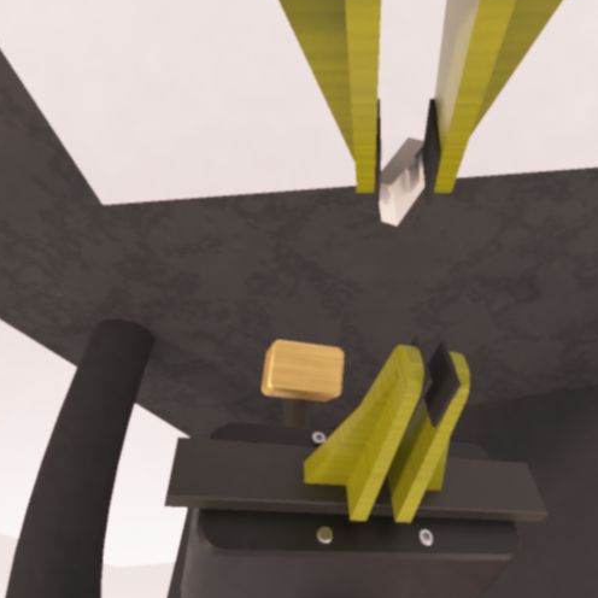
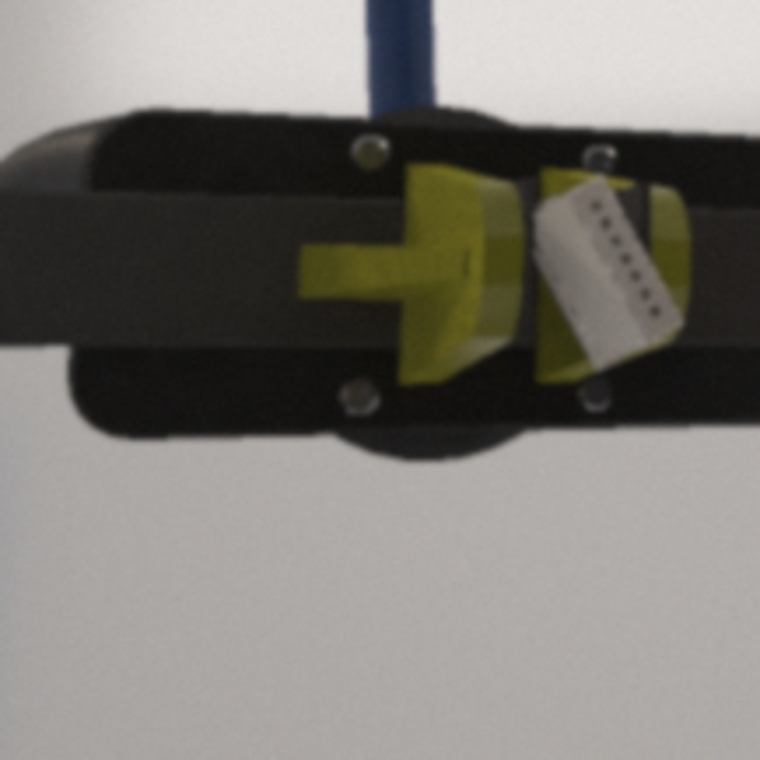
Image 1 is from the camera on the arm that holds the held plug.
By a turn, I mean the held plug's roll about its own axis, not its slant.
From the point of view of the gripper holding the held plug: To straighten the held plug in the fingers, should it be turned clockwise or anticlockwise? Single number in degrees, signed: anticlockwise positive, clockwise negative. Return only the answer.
30
